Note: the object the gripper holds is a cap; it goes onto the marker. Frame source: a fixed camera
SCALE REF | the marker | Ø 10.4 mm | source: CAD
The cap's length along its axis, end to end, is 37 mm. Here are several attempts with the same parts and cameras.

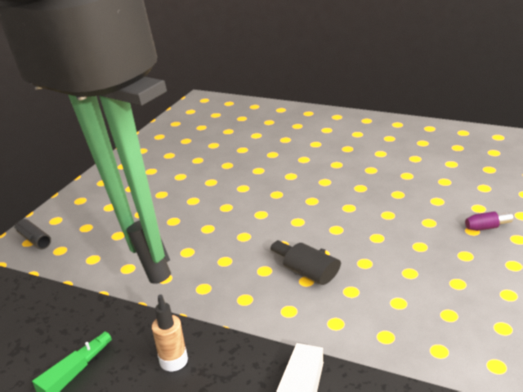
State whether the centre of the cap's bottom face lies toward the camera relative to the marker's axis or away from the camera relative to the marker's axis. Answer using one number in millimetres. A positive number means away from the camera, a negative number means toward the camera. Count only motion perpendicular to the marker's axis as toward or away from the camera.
+1.9
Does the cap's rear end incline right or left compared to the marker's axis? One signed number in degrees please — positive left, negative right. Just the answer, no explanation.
+10.2
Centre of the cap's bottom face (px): (160, 277)
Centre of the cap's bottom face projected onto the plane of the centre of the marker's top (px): (163, 293)

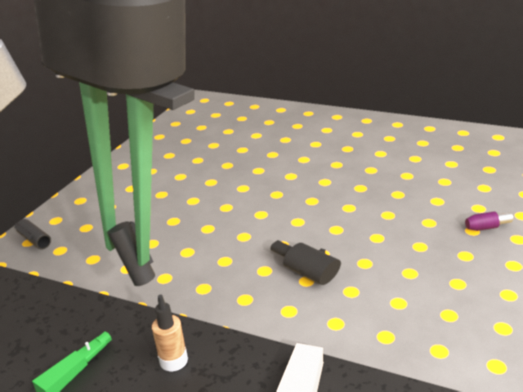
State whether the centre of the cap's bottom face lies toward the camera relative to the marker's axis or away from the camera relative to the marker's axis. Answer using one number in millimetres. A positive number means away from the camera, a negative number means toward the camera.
+2.6
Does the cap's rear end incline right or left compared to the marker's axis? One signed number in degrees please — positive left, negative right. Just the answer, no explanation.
+13.0
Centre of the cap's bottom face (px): (144, 279)
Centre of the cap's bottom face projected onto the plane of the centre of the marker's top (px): (148, 296)

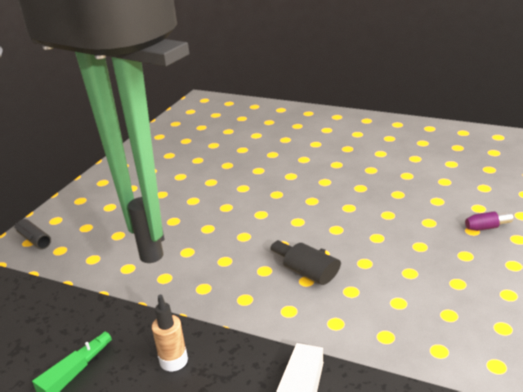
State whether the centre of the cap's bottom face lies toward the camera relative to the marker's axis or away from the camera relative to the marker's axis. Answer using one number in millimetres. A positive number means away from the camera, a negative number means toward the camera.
0.0
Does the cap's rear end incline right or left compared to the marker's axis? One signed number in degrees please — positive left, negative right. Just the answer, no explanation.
0.0
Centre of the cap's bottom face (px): (151, 256)
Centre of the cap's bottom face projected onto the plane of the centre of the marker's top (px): (160, 296)

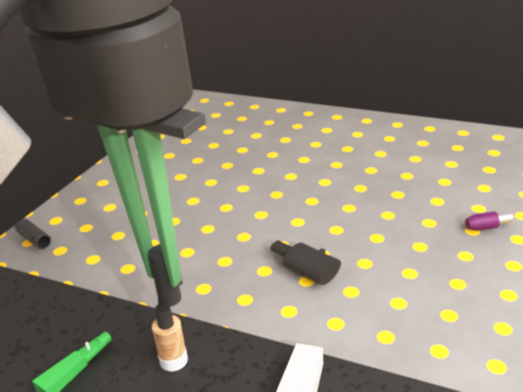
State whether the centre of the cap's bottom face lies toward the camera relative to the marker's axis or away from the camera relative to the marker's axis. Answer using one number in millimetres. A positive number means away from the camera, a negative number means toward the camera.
-5.1
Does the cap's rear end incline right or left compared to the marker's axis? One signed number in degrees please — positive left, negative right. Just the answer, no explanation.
0.0
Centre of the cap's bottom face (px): (170, 299)
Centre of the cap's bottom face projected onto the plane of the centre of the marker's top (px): (170, 299)

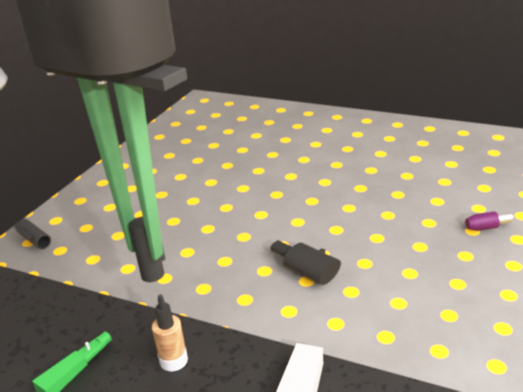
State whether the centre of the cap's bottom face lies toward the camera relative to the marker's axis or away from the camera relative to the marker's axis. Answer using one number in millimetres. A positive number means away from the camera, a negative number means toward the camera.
-1.3
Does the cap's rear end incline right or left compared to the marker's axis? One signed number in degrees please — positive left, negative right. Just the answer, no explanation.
+0.6
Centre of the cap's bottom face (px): (153, 275)
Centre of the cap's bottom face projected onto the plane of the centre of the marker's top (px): (157, 298)

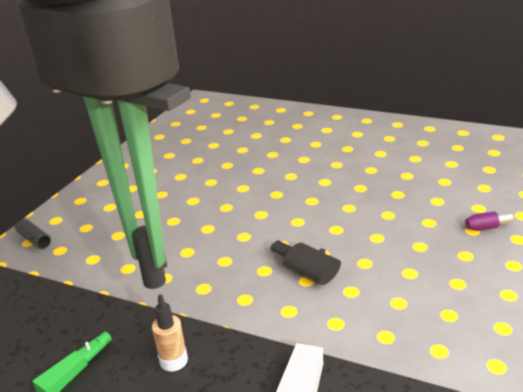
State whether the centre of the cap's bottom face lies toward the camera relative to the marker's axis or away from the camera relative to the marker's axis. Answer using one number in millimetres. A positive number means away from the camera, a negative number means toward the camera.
+4.0
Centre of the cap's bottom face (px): (154, 282)
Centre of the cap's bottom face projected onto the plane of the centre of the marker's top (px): (157, 292)
